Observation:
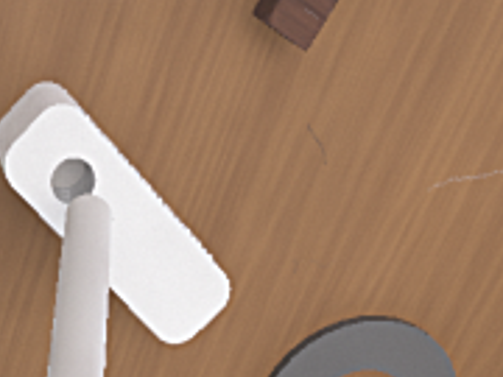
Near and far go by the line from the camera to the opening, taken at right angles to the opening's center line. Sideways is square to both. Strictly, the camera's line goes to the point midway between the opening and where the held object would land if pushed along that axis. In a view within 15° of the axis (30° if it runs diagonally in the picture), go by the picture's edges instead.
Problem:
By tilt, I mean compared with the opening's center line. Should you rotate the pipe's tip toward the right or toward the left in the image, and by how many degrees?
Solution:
Toward the left, 15°
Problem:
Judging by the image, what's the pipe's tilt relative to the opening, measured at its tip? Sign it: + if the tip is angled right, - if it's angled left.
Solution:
15°
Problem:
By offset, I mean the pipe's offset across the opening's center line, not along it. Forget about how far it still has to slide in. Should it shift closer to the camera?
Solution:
Yes
